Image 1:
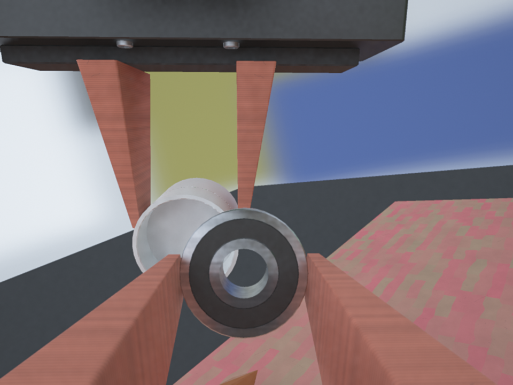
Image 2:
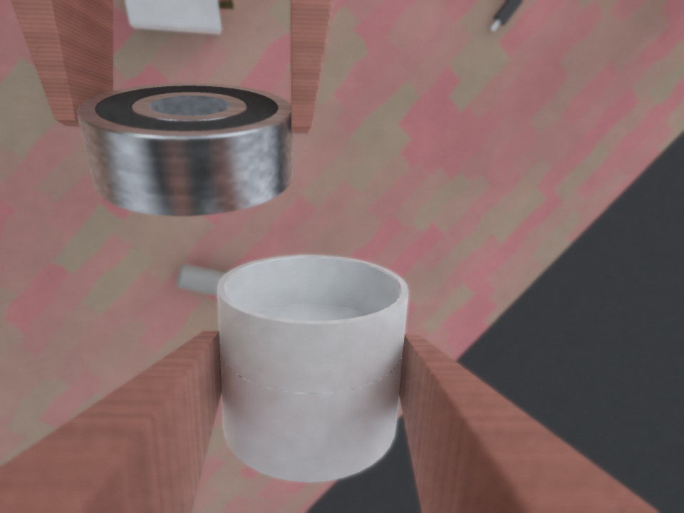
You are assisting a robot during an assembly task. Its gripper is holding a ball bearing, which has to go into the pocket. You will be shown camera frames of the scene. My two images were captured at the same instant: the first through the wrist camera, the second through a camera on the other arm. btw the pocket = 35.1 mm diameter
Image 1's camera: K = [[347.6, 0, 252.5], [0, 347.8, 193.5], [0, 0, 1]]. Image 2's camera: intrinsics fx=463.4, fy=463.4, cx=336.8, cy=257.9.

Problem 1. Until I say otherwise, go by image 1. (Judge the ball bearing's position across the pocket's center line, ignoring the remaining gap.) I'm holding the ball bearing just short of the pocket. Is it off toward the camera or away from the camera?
It's off toward the camera.

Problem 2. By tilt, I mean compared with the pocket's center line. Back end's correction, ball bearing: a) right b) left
a

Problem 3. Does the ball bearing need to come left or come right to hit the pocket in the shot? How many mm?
Left, 20.2 mm

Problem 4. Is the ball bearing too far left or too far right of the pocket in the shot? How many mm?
Right, 20.2 mm

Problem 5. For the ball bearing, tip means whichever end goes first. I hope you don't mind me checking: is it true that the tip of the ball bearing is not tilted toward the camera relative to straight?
Yes

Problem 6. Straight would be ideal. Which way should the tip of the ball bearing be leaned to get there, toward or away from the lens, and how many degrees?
Toward the lens, 13.7°
